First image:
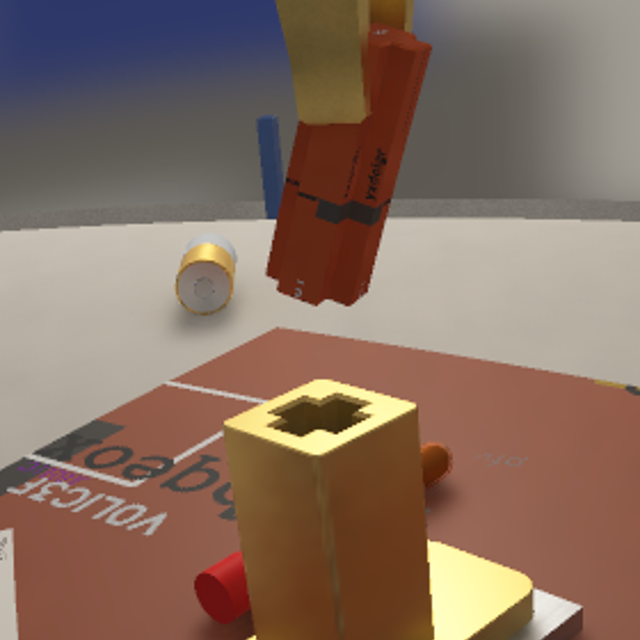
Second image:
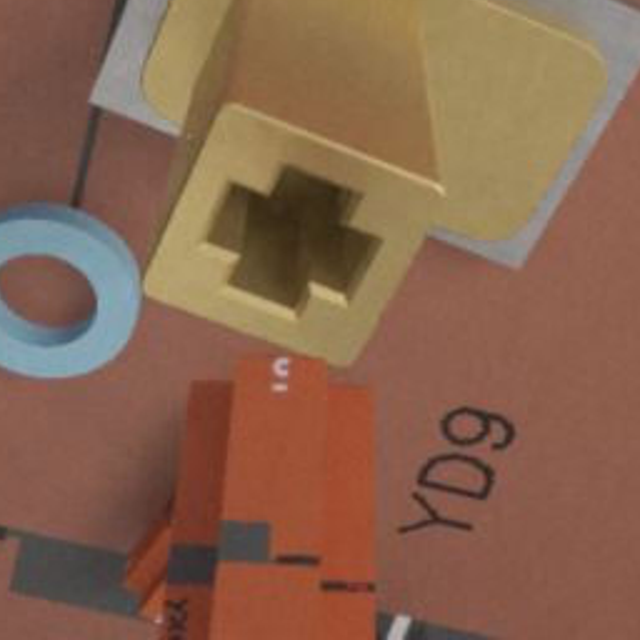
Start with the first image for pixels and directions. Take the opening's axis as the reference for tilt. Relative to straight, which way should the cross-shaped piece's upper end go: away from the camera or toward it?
Its upper end should go away from the camera.
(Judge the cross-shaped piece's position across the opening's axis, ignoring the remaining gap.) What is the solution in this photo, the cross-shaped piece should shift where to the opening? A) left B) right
A
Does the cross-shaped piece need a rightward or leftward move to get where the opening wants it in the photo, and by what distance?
Leftward, 1.8 mm
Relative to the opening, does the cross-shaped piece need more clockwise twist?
Yes.
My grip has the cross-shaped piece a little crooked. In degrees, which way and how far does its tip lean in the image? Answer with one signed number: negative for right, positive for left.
17°
